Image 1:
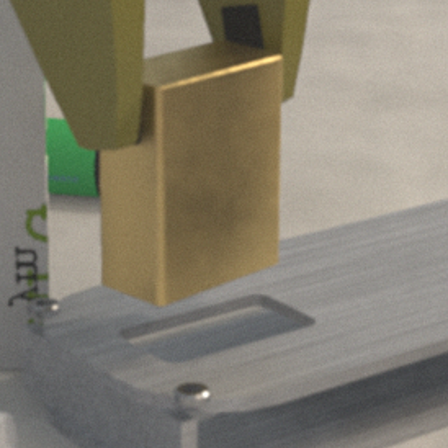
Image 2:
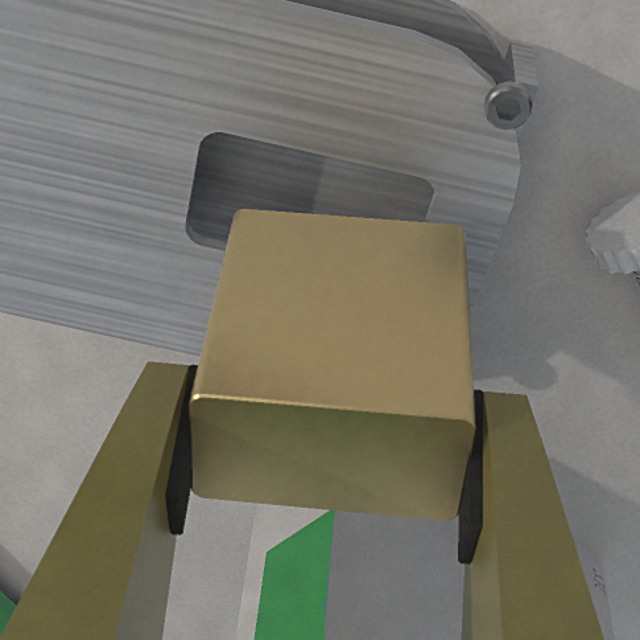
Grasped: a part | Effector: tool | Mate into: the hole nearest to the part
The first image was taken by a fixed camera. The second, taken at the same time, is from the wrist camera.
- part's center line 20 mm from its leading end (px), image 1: (191, 163)
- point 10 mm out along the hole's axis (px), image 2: (301, 251)
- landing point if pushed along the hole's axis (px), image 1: (191, 335)
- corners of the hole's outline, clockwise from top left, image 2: (202, 127), (440, 182), (403, 291), (182, 241)
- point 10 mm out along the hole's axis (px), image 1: (218, 274)
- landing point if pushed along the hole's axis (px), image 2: (349, 220)
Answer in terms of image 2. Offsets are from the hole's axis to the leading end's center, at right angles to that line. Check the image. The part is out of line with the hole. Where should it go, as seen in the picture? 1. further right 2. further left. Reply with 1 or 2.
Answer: 2
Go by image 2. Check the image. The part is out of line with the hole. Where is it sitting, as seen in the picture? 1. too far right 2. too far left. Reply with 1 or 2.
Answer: 1
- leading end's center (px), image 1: (191, 273)
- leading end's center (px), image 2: (345, 266)
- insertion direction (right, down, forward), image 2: [0.12, -0.65, 0.75]
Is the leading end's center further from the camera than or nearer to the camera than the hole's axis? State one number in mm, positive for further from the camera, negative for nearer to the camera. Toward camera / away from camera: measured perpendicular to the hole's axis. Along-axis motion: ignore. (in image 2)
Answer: 0.4
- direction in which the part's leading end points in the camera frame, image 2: [0.12, -0.65, 0.75]
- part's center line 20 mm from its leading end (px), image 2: (336, 359)
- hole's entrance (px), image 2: (307, 212)
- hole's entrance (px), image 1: (217, 327)
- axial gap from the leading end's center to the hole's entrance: 11.6 mm
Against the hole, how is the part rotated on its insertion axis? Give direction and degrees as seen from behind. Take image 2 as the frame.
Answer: Anticlockwise 9.6°
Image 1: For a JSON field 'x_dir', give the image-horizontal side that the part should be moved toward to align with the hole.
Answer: right
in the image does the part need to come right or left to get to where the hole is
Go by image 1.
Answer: right
